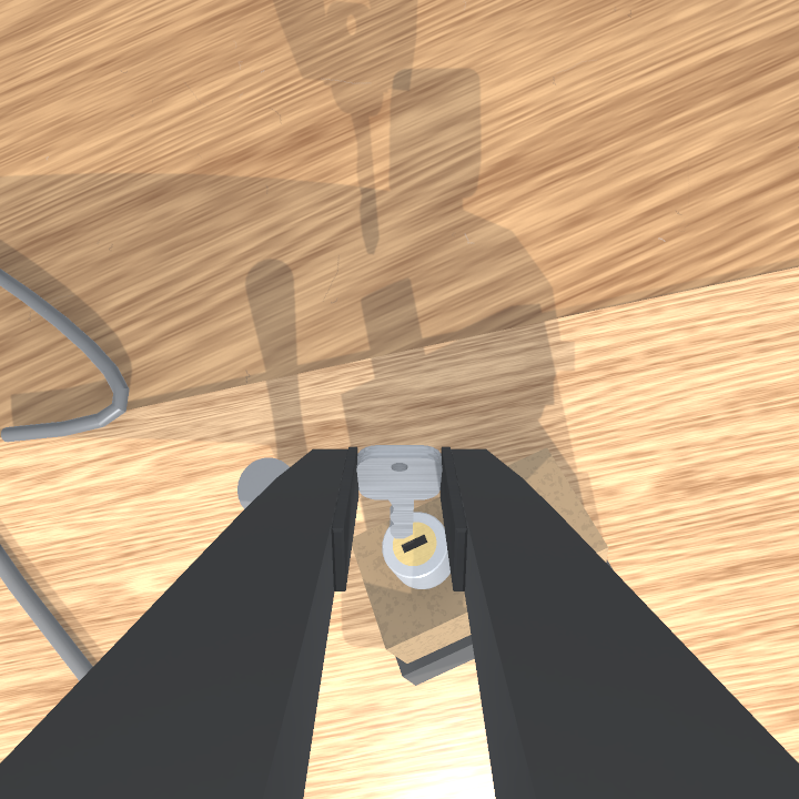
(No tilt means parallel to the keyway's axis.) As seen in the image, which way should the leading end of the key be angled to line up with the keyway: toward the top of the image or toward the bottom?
top

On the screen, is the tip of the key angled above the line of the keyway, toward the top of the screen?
No

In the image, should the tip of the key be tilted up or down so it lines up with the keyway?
up

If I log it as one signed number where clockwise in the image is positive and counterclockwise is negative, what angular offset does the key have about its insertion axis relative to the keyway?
20°

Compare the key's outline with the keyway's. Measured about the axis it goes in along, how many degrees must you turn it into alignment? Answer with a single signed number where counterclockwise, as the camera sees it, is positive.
+20 degrees

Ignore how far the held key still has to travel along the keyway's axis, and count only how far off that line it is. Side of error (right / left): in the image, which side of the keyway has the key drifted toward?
Left

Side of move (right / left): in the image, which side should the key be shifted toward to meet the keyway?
Right

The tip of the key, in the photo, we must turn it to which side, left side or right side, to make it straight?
right

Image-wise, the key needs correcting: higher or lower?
Lower

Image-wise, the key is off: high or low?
High

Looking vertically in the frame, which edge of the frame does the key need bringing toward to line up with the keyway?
The bottom edge
